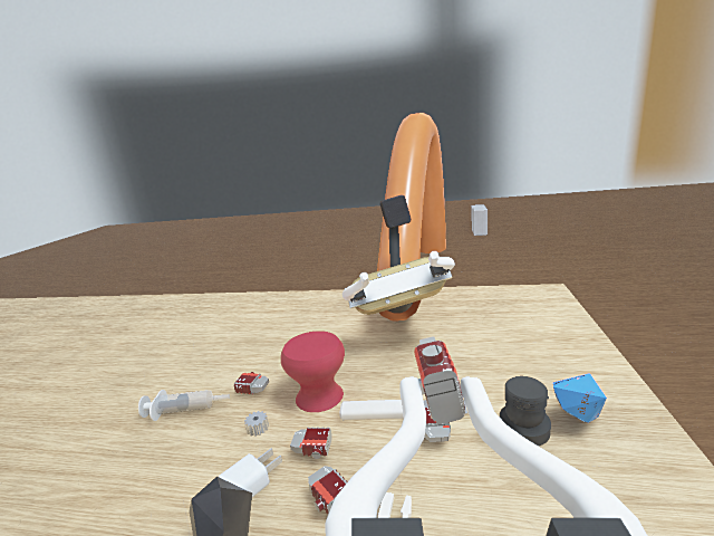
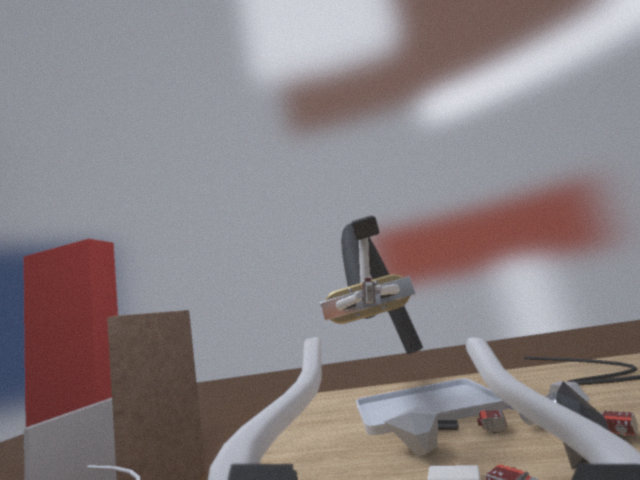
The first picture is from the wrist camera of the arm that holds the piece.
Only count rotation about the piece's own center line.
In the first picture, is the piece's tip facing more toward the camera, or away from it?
away
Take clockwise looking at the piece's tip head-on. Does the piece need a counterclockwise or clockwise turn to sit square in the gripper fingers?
counterclockwise
